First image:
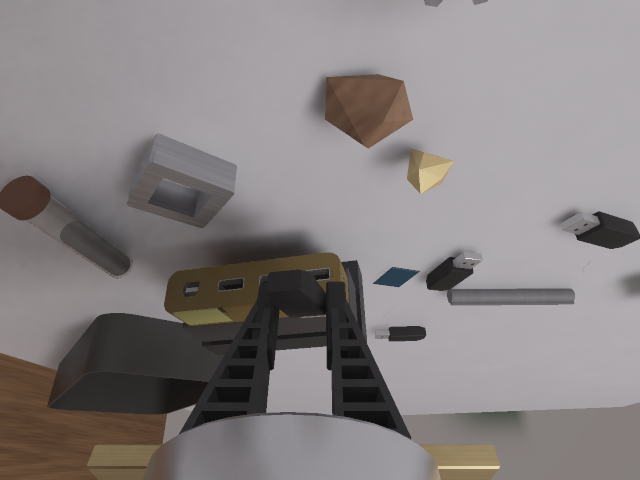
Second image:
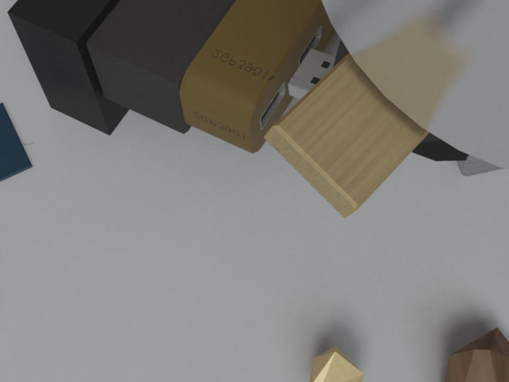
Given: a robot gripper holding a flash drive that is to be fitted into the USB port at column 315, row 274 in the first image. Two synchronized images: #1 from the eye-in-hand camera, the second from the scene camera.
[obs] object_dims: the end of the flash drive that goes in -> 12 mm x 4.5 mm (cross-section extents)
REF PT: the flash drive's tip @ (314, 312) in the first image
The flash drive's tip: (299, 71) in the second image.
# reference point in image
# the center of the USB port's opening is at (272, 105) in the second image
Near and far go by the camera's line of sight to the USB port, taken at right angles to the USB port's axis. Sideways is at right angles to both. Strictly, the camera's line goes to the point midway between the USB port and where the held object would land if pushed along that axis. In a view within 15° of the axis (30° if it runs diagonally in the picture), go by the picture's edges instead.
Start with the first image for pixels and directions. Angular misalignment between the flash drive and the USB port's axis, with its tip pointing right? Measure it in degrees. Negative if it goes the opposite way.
3
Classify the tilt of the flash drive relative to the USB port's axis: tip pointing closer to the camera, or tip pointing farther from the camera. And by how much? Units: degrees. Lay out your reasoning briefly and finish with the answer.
Tip at (314, 312)
30 mm back along its center line: (295, 292)
If it were straight, that would be at (295, 285)
The difference has a component of 5.9 px closer to the camera
At about 2.44 px/mm, that's 5.9 / 2.44 = 2.4 mm
Its tail end leans asin(2.4 / 30) = 5° that way, so its tip points farther from the camera
Answer: 5 deg farther
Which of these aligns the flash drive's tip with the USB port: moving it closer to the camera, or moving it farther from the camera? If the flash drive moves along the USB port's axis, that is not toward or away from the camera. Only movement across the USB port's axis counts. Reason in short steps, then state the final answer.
The first image: tip at (314, 312), USB port at (315, 274)
The second image: tip at (299, 71), USB port at (272, 105)
Let g be the gap along the axis, d the offset away from the first image's camera, and s the offset to the right in the first image
s ≈ -9.3 mm
In the first image it looks -13.6 mm out along the axis: 0.46 g + 0.89 d + 0.05 s = -13.6
In the second image it looks 2.6 mm out along the axis: 0.96 g + 0.29 d - 0.01 s = 2.6
Solving: g = 8.4 mm, d = -19.1 mm
Answer: Farther
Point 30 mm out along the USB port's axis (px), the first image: (299, 245)
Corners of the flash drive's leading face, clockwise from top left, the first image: (300, 307), (328, 305), (328, 316), (300, 318)
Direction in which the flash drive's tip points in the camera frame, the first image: [0.22, 0.39, 0.89]
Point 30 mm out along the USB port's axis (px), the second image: (376, 150)
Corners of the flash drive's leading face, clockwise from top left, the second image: (310, 47), (311, 60), (288, 95), (287, 83)
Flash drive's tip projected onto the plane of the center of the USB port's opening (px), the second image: (268, 58)
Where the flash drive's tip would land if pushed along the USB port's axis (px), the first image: (318, 318)
